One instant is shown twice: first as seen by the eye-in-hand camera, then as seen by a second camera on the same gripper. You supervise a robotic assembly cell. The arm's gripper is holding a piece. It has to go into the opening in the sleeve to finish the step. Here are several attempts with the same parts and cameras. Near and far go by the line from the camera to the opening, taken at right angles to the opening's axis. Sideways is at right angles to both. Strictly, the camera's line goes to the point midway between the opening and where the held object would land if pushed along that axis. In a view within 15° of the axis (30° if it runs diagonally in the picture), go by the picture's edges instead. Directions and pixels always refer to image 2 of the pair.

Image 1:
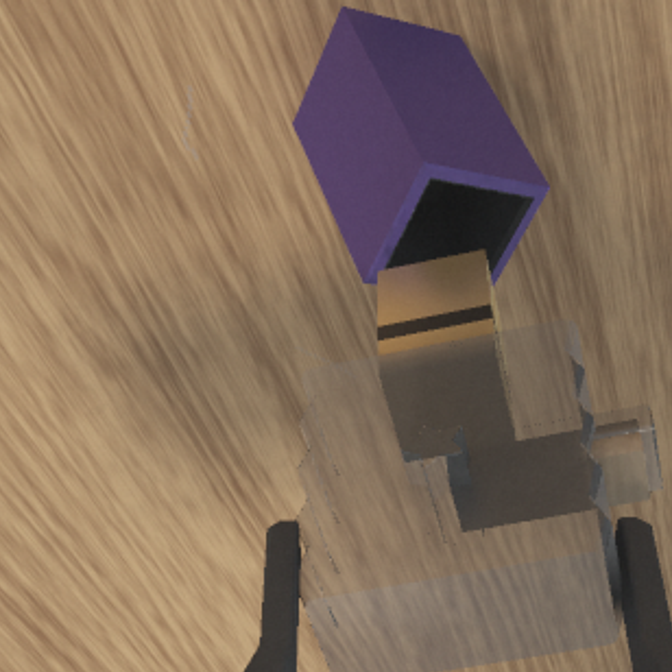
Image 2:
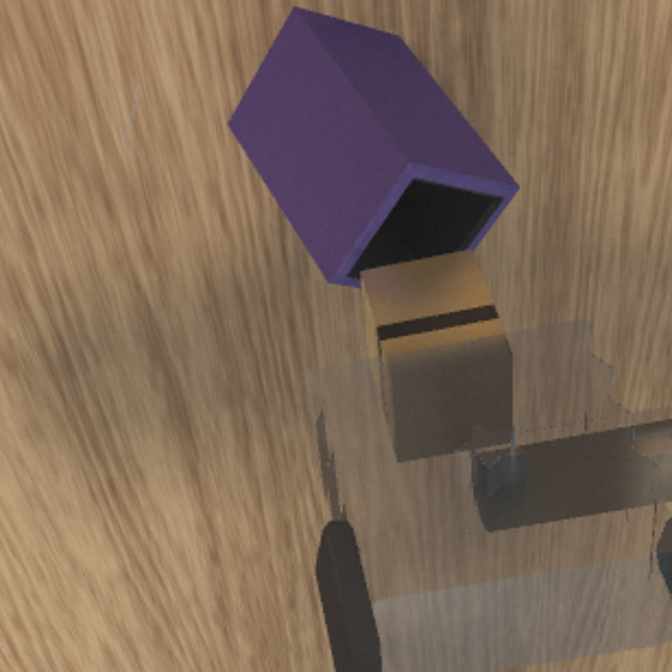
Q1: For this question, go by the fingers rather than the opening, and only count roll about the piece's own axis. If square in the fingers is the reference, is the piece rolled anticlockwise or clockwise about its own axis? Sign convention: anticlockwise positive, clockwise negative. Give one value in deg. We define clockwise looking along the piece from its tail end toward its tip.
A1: 13.1
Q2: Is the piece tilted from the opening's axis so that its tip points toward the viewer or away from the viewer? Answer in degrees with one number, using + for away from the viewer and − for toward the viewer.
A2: 15.7
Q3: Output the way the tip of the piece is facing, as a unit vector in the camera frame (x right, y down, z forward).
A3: [-0.01, -0.71, 0.71]

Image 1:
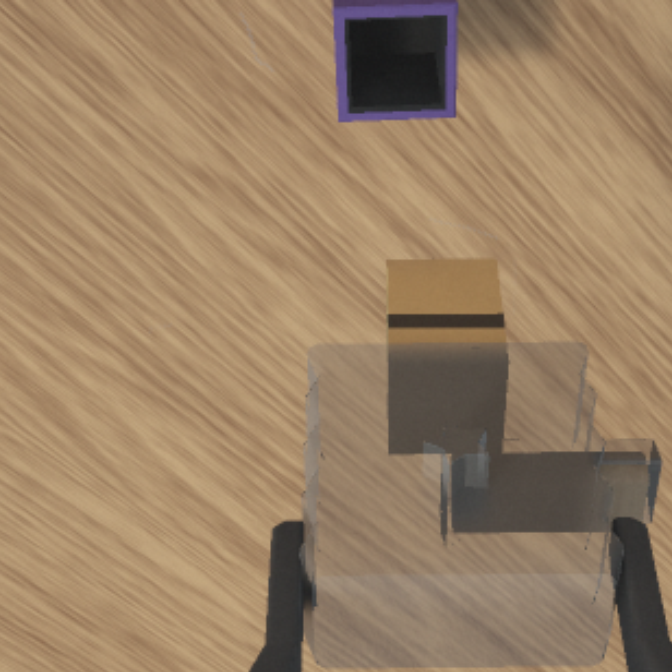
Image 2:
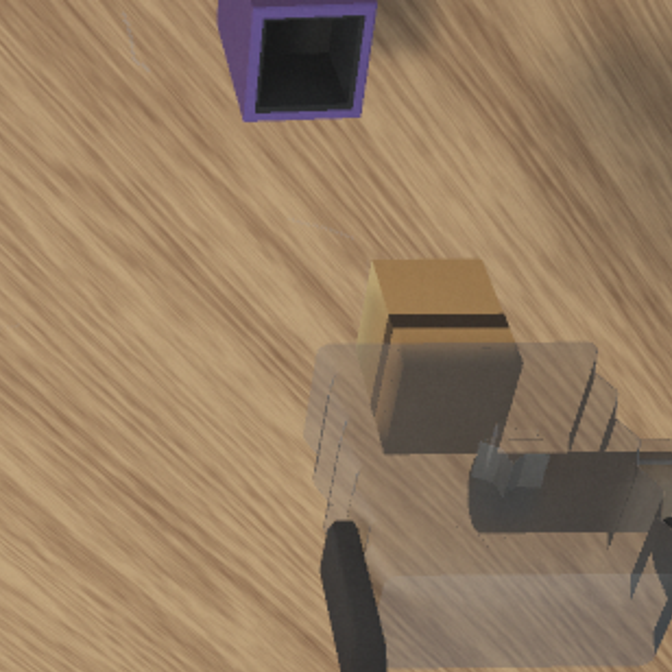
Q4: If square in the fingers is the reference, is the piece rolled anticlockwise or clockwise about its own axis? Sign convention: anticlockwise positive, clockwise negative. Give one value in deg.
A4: 0.0
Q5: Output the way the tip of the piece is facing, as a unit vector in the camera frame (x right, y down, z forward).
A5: [-0.01, -0.71, 0.71]

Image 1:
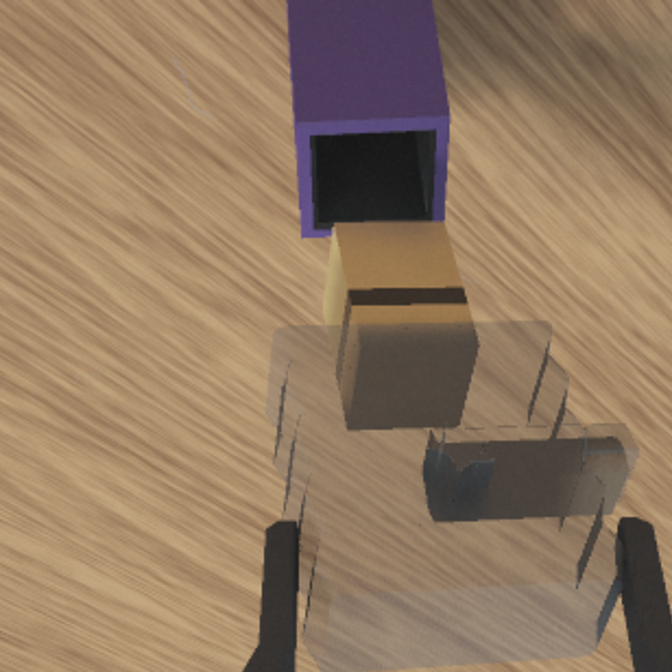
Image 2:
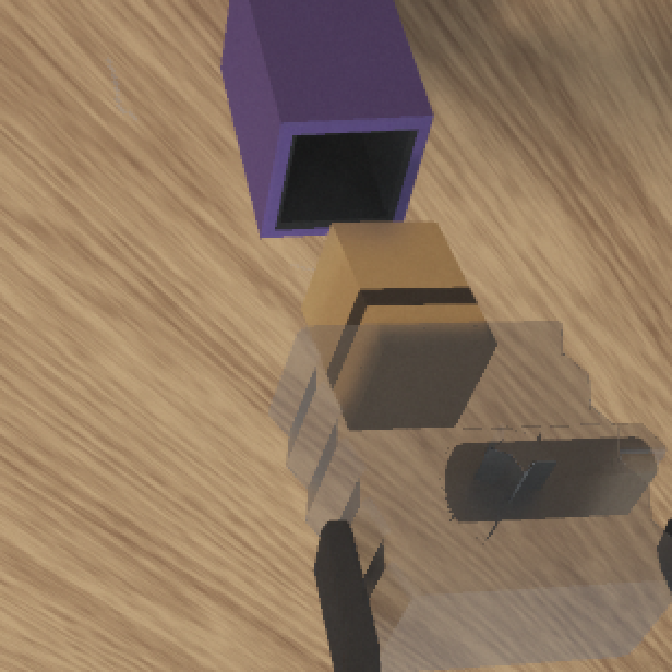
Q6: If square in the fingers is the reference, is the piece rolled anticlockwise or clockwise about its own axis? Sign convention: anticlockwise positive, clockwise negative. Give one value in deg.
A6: -7.5
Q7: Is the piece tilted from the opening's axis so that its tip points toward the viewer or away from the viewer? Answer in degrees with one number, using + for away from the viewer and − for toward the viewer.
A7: 0.5
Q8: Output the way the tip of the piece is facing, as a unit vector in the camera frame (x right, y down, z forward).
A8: [-0.16, -0.79, 0.59]

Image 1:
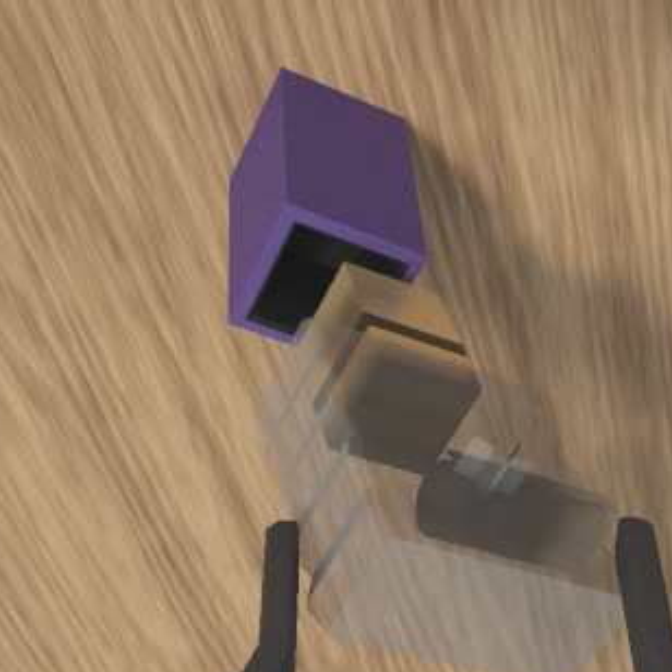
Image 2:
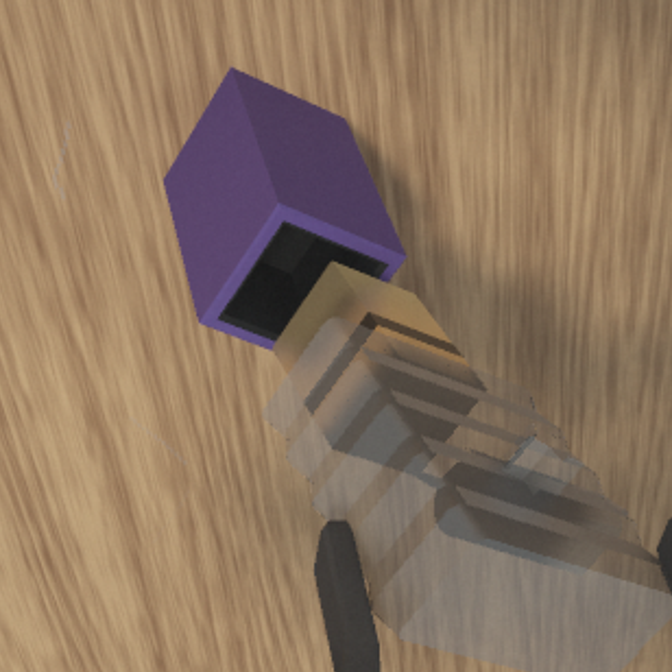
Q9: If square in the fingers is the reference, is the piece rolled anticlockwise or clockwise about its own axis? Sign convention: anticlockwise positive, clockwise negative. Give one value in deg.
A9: -28.3
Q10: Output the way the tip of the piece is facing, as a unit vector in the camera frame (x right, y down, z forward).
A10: [-0.22, -0.66, 0.72]

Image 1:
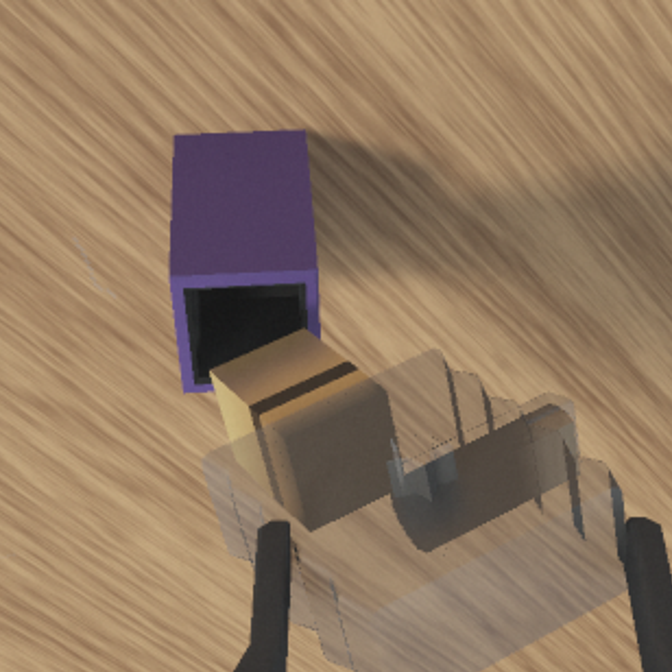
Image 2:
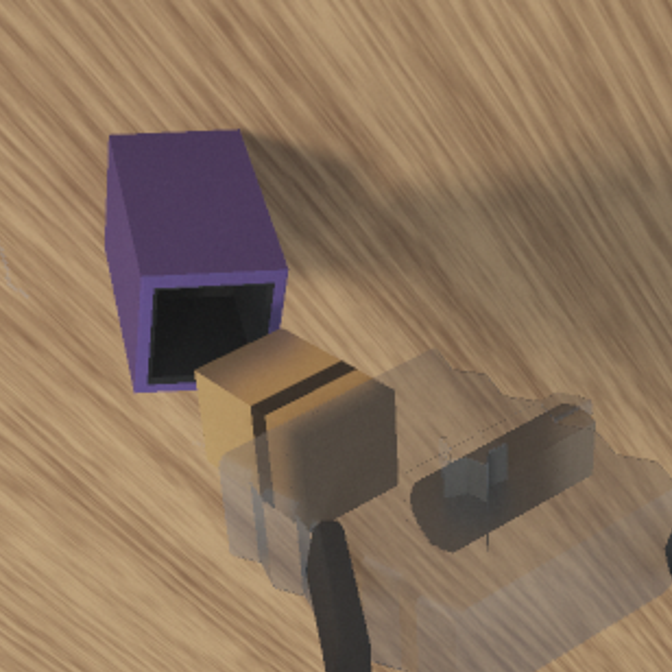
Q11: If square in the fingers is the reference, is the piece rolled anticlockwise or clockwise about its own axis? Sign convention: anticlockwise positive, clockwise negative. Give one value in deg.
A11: 11.9
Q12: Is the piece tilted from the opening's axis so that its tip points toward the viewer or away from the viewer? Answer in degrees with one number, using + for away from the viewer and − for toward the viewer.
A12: 4.5
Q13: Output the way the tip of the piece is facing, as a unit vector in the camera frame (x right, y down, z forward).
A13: [-0.49, -0.46, 0.74]

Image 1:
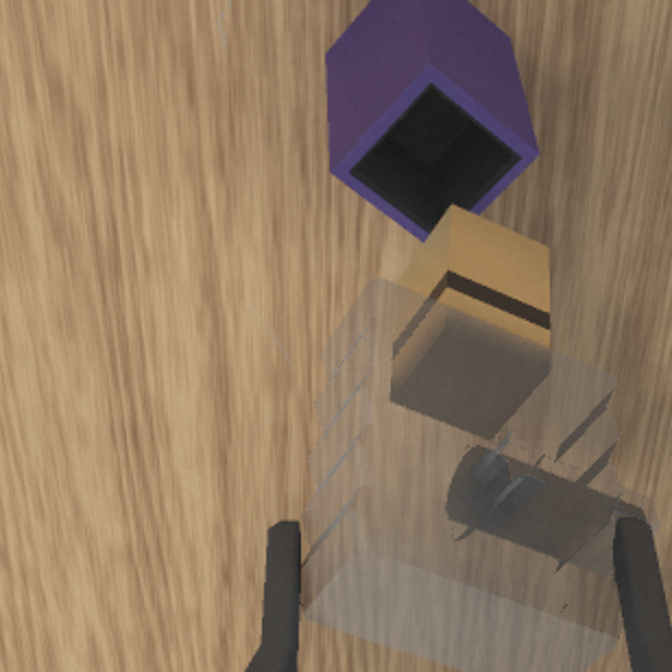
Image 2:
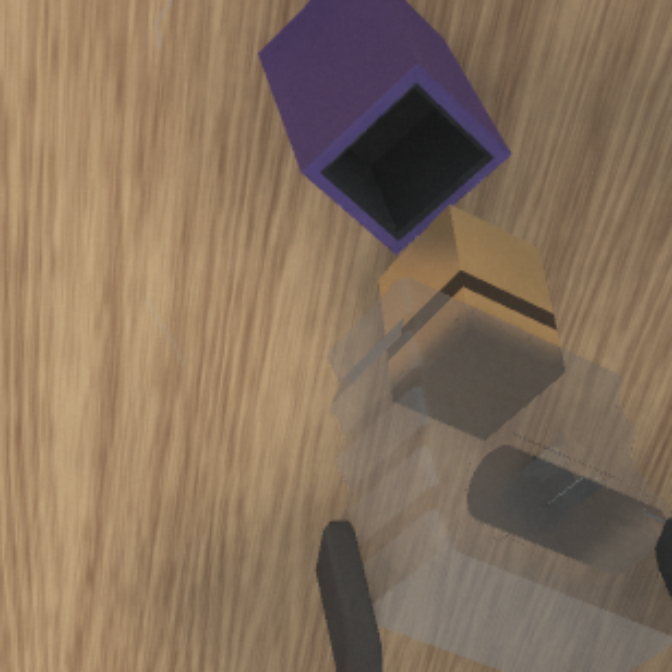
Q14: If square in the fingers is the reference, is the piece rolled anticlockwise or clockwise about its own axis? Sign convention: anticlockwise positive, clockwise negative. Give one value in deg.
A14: -26.7
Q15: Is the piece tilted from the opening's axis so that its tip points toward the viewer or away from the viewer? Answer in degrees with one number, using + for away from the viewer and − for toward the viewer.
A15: -5.8
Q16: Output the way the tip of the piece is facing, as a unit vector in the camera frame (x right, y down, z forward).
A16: [0.06, -0.80, 0.60]
